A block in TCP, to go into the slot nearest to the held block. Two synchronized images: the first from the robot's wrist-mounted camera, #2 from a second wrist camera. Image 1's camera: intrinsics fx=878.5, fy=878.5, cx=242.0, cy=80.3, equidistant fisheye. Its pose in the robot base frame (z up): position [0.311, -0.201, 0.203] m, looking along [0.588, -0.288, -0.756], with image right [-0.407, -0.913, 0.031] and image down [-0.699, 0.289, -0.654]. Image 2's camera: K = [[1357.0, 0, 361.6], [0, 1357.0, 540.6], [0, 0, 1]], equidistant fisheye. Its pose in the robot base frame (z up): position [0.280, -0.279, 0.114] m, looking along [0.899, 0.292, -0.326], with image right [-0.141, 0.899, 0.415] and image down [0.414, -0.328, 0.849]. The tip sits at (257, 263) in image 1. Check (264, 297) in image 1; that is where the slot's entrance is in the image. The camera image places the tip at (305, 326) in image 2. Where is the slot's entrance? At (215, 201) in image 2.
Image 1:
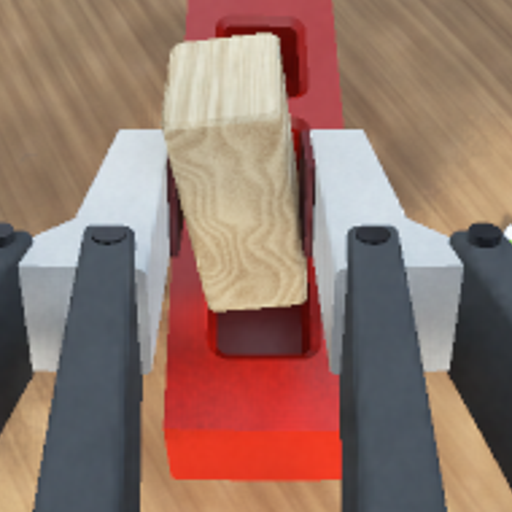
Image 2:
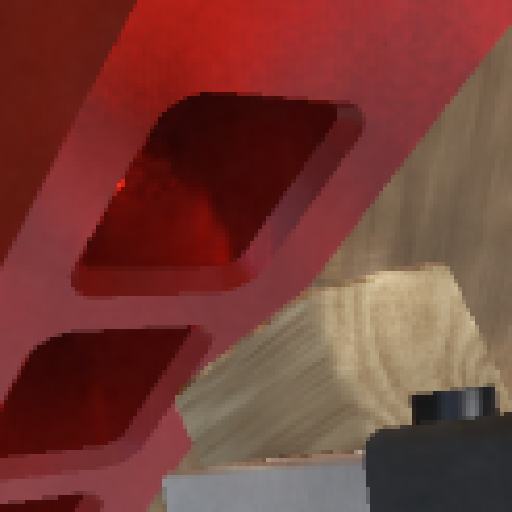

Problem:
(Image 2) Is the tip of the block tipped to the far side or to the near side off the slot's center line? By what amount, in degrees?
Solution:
17 degrees to the near side

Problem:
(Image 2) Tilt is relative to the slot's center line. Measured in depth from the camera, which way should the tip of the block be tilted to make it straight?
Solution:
Away from the camera

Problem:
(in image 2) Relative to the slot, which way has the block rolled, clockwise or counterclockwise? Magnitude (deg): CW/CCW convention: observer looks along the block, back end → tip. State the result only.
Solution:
0 degrees

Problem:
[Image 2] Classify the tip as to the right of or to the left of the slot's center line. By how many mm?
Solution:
2.2 mm right

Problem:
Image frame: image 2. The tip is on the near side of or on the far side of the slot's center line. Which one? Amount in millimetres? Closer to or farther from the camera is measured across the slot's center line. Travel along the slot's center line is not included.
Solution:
0.7 mm to the far side

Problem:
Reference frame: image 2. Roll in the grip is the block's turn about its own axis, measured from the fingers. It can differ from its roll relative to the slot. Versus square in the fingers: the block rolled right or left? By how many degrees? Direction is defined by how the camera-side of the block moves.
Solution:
1 degree right
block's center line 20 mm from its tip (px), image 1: (243, 187)
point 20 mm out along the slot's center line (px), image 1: (269, 249)
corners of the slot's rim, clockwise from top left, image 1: (218, 245), (308, 247), (313, 351), (216, 350)
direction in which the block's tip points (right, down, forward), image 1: [0.14, 0.81, 0.58]
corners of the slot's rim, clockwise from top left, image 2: (184, 105), (355, 119), (242, 281), (81, 285)
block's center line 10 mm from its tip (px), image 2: (349, 424)
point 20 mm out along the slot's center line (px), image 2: (297, 365)
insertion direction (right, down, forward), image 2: [-0.42, -0.85, 0.33]
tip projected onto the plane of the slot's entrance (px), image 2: (238, 195)
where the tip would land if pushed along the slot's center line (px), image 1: (254, 301)
